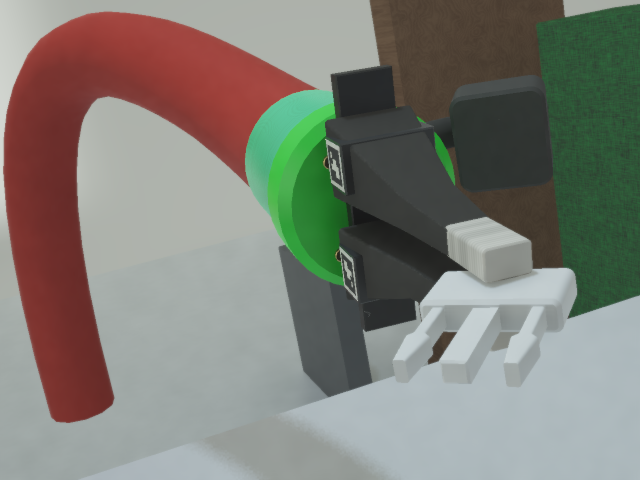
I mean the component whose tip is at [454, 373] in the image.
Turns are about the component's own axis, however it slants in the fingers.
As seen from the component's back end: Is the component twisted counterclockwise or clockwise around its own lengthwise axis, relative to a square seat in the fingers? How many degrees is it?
5° clockwise
